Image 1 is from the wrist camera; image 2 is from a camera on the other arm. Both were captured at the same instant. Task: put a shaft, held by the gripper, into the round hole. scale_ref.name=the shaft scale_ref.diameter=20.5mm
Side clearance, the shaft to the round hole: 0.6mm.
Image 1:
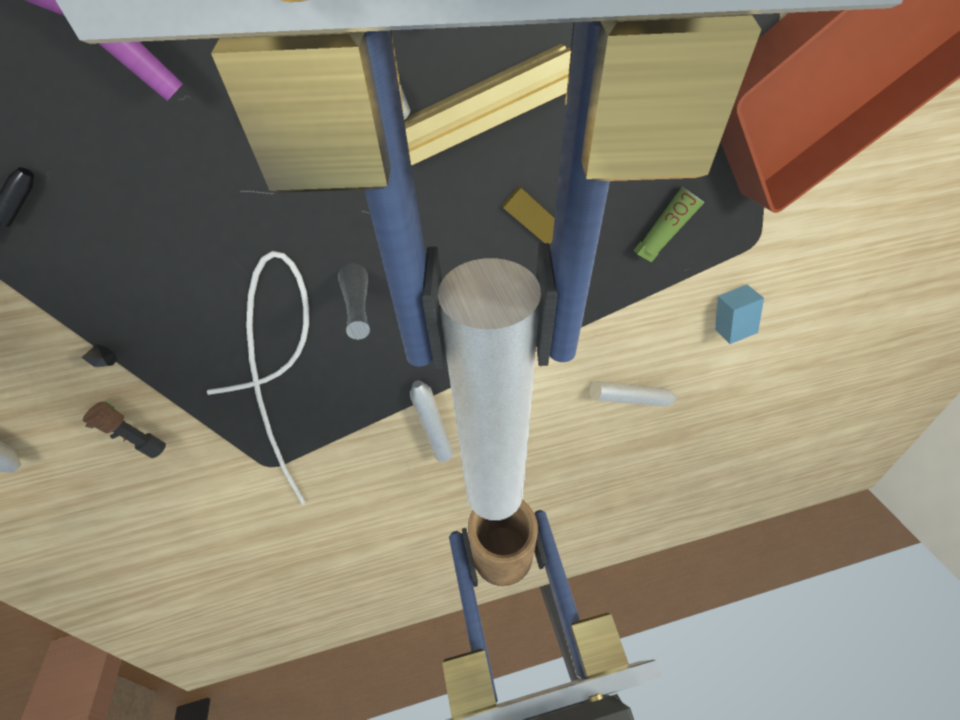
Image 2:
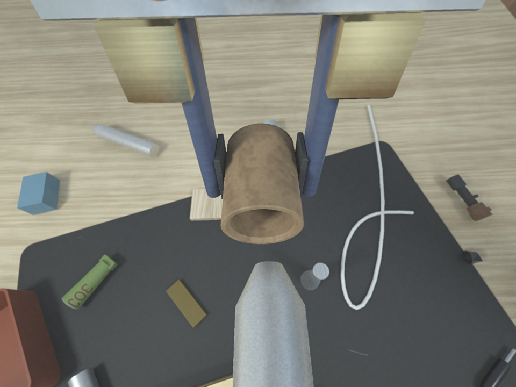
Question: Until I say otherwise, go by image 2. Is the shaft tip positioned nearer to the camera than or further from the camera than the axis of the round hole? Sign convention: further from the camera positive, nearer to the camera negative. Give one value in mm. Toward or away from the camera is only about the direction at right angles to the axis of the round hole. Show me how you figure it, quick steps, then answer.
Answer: Image 2: tip at [268, 266], round hole at [262, 227]
Image 1: tip at [495, 505], round hole at [502, 526]
Let g be the gap along the axis, d the offset away from image 2's camera, and s the offset to the right in image 2
s ≈ 1.7 mm
In image 2 it looks 12.3 mm out along the axis: 0.89 g + 0.45 d - 0.01 s = 12.3
In image 1 it looks 7.5 mm out along the axis: 0.33 g + 0.9 d - 0.27 s = 7.5
Solving: g = 11.5 mm, d = 4.6 mm
Answer: 4.6

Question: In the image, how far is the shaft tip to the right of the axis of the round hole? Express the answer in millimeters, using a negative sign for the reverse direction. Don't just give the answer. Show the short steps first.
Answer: Tip at [268, 266], round hole at [262, 227]
Gap along the axis ≈ 11.5 mm
Pushed straight in, it lands at [267, 233]
Its miss has a component of 4.9 px to the right
Scale that way ≈ 2.91 px/mm
Offset = 4.9 / 2.91 = 1.7 mm
Answer: 1.7

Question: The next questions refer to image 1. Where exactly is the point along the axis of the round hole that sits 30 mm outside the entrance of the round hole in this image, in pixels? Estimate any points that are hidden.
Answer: [502, 495]

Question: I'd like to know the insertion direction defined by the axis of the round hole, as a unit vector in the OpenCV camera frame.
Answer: [0.04, 0.63, 0.78]

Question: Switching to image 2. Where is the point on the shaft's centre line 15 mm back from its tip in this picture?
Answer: [270, 316]

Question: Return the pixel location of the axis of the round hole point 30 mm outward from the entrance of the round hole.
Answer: [264, 328]

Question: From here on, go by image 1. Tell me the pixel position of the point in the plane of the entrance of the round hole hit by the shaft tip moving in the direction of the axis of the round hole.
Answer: [495, 516]

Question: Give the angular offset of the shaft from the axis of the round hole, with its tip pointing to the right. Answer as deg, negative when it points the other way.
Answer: 0
